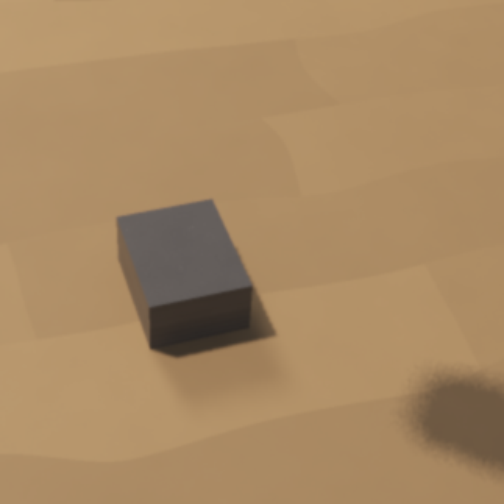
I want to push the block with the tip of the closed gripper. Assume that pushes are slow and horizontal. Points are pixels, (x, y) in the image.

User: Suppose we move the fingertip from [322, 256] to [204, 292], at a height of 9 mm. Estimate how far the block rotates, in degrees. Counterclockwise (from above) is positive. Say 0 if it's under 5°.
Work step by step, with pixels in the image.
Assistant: In the image, it goes mostly left.
The center of mass is at [182, 271].
The push's line passes below the center of mass.
Pushing left, below the center of mass, turns it clockwise.
Answer: -40
